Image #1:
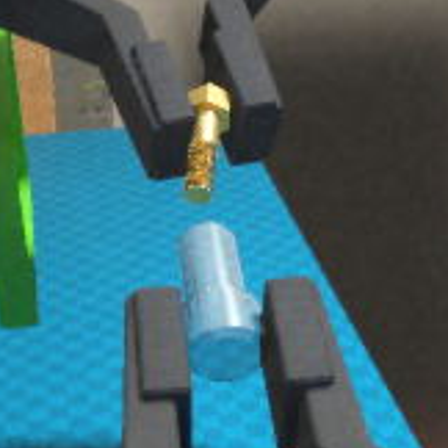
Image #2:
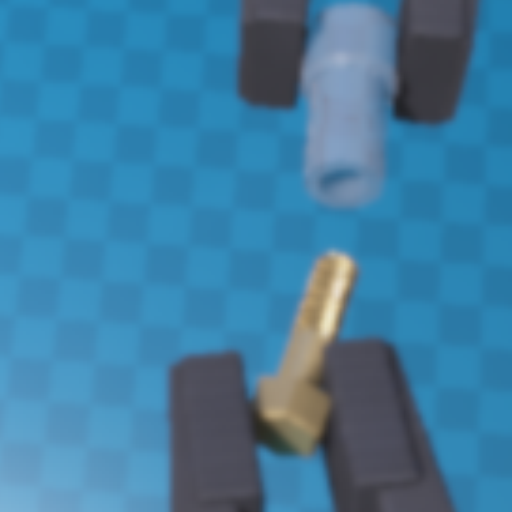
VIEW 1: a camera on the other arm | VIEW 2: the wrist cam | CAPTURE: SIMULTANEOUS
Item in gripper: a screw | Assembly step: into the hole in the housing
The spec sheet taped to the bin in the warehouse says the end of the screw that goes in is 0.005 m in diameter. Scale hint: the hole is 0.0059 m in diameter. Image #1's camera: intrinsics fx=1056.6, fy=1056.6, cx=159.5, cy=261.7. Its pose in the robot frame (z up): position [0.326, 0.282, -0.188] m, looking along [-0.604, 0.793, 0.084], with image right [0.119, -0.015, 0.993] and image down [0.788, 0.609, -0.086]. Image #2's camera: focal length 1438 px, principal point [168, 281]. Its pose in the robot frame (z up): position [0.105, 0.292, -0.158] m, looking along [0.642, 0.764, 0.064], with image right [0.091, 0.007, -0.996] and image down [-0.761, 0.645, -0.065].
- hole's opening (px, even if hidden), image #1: [206, 243]
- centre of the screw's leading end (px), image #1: [197, 195]
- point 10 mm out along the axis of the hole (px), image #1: [198, 201]
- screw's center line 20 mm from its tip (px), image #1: [208, 114]
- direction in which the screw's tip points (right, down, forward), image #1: [-0.12, 0.77, -0.63]
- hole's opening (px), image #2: [343, 184]
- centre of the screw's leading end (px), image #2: [338, 267]
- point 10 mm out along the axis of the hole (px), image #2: [339, 255]
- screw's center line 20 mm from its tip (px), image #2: [290, 408]
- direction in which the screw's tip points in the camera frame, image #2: [0.32, -0.74, 0.59]
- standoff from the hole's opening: 11.6 mm
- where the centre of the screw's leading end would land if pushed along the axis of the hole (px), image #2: [343, 185]
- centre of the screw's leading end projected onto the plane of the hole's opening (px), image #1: [206, 244]
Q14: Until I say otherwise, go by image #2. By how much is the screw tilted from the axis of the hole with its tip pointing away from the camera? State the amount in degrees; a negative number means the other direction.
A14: 6
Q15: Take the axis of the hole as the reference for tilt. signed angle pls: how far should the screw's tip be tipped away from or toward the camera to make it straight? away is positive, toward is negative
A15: -6°
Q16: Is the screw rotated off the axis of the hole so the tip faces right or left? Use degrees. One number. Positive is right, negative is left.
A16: 12
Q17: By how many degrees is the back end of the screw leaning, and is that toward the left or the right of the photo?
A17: 12°, toward the left.
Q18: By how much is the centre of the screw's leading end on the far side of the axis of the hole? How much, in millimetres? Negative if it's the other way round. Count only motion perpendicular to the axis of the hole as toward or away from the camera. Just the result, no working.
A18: 0.1
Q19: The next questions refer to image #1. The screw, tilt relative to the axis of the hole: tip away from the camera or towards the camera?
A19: away
